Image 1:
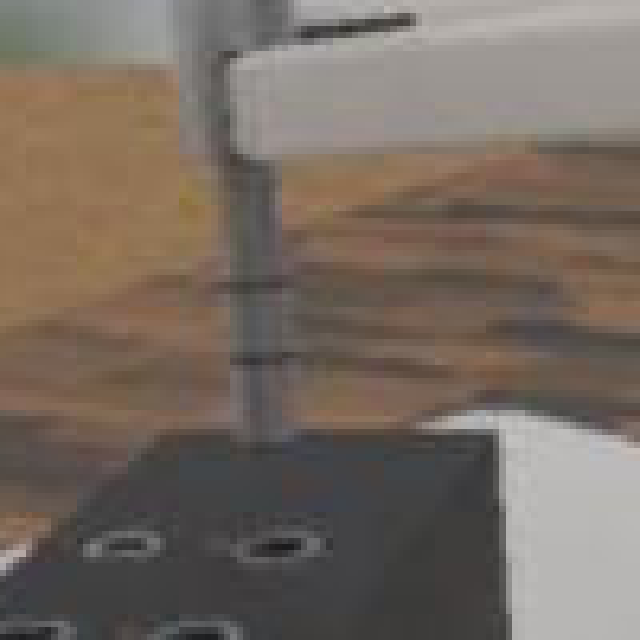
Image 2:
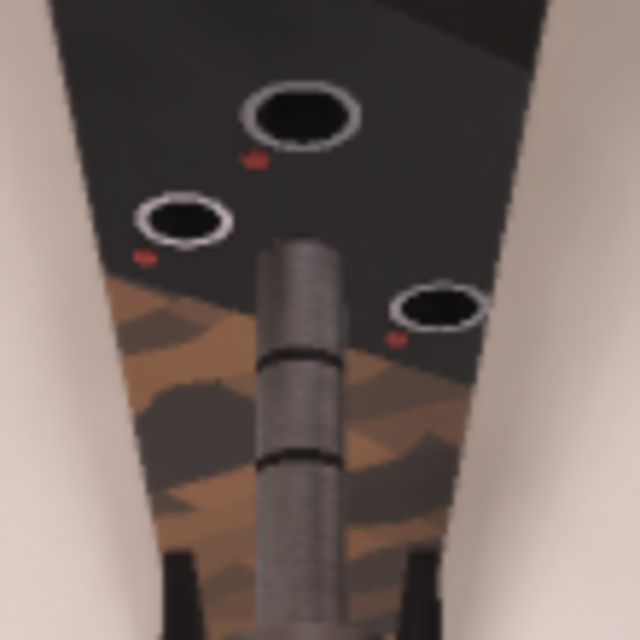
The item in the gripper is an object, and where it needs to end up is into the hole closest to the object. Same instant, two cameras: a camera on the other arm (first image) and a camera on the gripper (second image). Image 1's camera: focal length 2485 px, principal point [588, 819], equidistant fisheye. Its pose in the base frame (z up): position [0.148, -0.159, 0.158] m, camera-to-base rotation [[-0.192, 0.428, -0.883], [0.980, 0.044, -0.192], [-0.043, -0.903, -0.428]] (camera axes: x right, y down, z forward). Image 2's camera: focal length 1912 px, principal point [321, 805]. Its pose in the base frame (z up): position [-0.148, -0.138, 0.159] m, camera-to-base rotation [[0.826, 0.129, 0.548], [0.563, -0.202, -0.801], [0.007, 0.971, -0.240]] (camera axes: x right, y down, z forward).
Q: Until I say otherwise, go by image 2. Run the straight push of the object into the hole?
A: Yes. It's lined up and straight, so slide it straight in.
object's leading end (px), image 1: [267, 444]
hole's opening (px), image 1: [277, 548]
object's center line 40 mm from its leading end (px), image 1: [236, 49]
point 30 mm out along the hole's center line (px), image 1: [252, 260]
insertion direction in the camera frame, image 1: [0.04, 0.90, 0.43]
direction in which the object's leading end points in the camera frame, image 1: [0.04, 0.90, 0.43]
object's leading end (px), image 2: [299, 252]
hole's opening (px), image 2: [301, 116]
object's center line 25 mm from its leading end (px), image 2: [301, 583]
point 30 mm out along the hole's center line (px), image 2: [303, 501]
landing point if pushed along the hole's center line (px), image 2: [299, 116]
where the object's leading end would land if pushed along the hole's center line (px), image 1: [277, 547]
